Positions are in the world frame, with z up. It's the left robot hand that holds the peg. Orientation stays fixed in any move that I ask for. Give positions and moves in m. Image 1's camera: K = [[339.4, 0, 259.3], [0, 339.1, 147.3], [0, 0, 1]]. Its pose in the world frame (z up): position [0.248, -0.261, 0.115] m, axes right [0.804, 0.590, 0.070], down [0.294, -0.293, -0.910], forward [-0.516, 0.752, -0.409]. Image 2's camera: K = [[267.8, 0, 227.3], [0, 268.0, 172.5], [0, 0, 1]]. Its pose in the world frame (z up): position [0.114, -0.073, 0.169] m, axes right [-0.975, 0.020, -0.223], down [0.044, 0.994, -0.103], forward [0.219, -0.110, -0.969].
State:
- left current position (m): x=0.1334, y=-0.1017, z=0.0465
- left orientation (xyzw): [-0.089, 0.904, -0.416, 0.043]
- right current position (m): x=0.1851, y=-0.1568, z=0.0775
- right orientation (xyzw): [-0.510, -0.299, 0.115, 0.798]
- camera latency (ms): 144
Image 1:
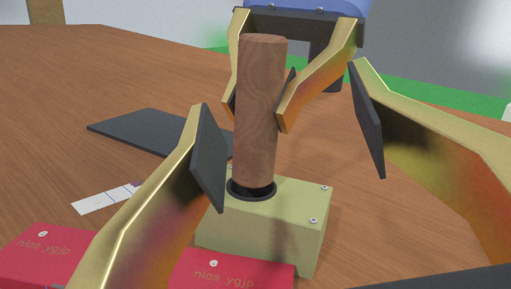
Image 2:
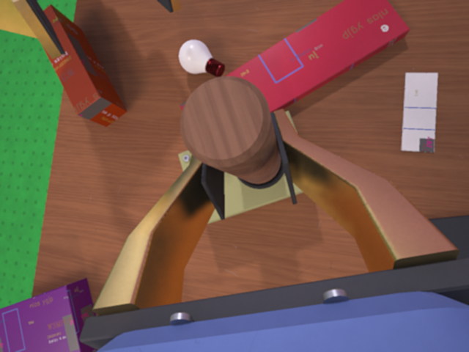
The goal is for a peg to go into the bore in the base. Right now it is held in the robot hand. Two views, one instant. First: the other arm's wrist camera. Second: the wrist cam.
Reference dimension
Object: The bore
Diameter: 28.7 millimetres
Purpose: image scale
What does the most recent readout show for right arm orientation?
[-0.510, -0.299, 0.115, 0.798]
